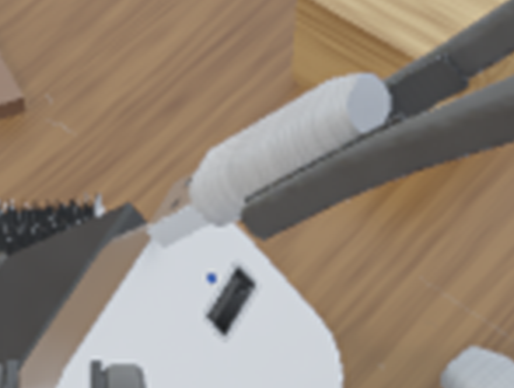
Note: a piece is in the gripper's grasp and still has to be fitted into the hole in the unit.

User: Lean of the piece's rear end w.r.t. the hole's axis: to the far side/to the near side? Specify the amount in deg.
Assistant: 2 degrees to the far side

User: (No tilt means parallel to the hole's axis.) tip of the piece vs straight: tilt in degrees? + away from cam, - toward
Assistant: -2°

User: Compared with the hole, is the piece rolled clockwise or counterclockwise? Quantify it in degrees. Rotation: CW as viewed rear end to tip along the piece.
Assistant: 0 degrees

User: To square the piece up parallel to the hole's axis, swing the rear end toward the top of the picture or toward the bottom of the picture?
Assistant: Down

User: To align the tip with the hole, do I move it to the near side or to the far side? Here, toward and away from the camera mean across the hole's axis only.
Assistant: Far side

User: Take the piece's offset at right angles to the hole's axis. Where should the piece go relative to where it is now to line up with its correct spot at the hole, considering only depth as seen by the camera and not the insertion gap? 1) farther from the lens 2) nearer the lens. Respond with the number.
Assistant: 1

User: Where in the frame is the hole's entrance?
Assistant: (231, 300)

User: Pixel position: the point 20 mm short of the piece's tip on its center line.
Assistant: (252, 168)

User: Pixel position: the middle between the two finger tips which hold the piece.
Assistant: (279, 184)

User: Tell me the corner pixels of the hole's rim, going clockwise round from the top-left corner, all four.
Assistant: (238, 264), (256, 284), (224, 337), (205, 316)

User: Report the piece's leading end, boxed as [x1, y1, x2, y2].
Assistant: [144, 182, 193, 249]

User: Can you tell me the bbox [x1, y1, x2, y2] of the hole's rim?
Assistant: [205, 264, 256, 337]

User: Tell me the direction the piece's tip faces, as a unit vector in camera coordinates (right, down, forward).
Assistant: [-0.57, 0.26, 0.78]

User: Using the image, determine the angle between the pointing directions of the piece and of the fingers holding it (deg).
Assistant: 0

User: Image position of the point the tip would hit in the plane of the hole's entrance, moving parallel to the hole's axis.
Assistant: (163, 218)

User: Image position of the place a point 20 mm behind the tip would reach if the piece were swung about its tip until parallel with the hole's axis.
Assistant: (252, 180)
